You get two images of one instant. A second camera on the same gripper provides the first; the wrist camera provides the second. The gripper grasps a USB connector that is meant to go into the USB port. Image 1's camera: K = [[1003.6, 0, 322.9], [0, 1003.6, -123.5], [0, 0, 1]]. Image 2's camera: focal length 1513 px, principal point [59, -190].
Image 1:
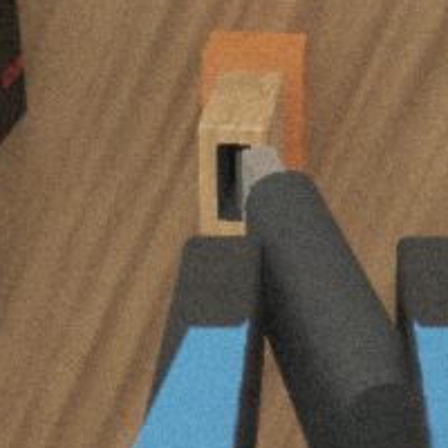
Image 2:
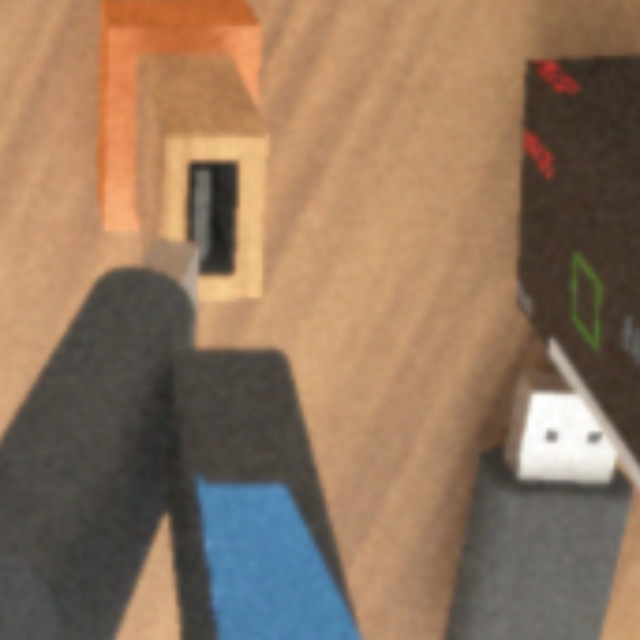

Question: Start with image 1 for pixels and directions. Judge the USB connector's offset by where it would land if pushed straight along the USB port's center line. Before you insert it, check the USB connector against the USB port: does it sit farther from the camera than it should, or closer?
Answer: Closer

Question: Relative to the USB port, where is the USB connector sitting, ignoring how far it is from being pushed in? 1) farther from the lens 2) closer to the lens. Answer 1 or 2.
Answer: 2

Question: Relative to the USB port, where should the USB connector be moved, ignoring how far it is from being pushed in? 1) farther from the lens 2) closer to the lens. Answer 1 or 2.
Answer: 1

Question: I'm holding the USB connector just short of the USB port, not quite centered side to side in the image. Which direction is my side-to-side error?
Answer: Rightward.

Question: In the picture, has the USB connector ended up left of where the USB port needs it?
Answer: No

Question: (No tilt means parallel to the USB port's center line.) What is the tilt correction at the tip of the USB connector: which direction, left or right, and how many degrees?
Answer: Right, 21°

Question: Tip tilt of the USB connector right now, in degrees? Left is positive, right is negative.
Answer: +21°
